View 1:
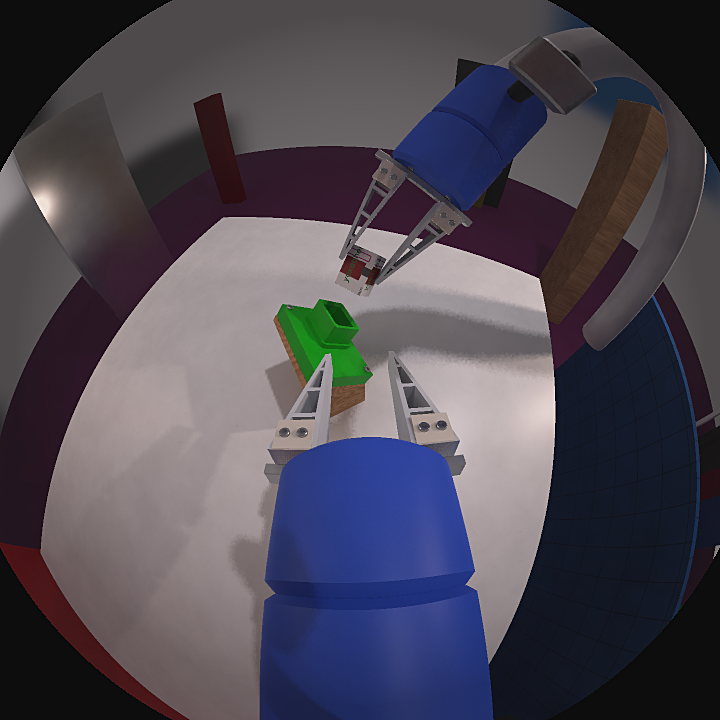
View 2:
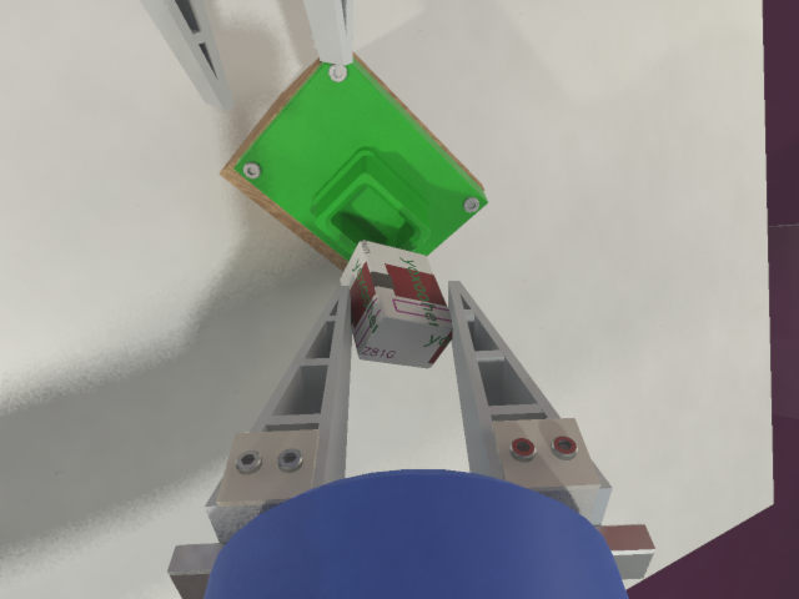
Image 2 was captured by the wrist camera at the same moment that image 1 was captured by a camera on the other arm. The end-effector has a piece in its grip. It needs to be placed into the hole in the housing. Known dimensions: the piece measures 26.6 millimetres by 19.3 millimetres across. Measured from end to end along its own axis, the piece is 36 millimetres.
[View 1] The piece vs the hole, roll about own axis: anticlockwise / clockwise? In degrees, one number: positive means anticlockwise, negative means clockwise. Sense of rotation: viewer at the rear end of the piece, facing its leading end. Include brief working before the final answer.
Across its leading end, its midline runs from (339, 283) to (364, 296)
Matched to the hole, that would run from (343, 283) to (361, 295)
So it's rolled about 20° anticlockwise
So: +20
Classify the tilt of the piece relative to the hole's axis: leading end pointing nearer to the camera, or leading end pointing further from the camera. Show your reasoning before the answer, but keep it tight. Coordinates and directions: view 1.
If it were straight, the piece would be seen about 70° from end-on
It's seen about 81° from end-on
Its rear end leans 81 - 70 = 11° further from the camera, so its leading end points nearer to the camera
So: Nearer
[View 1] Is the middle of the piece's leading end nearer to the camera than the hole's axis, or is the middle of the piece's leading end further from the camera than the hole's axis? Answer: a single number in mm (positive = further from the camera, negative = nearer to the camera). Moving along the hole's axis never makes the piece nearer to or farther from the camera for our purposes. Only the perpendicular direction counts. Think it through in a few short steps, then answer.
View 1: leading end at (351, 289), hole at (339, 313)
View 2: leading end at (383, 268), hole at (373, 228)
Let g be the gap along the axis, d the offset away from view 1's camera, and s the offset to the right in view 1
s ≈ -3.4 mm
In view 1 it looks 23.0 mm out along the axis: 0.9 g + 0.43 d = 23.0
In view 2 it looks 13.9 mm out along the axis: 0.45 g + 0.89 d - 0.02 s = 13.9
Solving: g = 23.9 mm, d = 3.5 mm
So: +3.5
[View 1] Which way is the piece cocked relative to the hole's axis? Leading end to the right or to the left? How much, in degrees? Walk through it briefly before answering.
Leading end at (351, 289)
30 mm back along its center line: (366, 257)
If it were straight, that would be at (372, 261)
The difference has a component of 7.1 px to the left
At about 1.22 px/mm, that's 7.1 / 1.22 = 5.8 mm
Its rear end leans asin(5.8 / 30) = 11° that way, so its leading end points to the right
So: 11 degrees right
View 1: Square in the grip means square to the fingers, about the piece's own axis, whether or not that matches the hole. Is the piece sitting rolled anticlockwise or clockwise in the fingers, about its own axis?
Clockwise
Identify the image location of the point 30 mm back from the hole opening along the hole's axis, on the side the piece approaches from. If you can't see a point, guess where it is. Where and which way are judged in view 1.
(358, 287)
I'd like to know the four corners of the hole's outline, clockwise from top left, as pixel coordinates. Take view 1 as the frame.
(323, 302), (341, 305), (355, 326), (337, 323)
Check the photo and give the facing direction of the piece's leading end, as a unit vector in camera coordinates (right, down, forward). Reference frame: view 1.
[-0.41, 0.83, 0.38]
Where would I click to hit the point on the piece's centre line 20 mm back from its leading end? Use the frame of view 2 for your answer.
(396, 308)
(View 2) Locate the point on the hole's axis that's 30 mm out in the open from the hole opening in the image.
(374, 268)
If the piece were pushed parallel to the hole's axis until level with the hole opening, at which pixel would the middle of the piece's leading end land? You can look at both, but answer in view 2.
(382, 236)
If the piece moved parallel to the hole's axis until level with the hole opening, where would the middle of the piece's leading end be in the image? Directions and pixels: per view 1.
(337, 310)
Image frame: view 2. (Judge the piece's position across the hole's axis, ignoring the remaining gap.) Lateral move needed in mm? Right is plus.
-3.3 mm
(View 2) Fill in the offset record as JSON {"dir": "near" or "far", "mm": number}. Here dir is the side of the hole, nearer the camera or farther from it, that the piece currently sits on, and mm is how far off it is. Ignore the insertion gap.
{"dir": "far", "mm": 3.7}
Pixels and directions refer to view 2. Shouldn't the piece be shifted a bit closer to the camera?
Yes
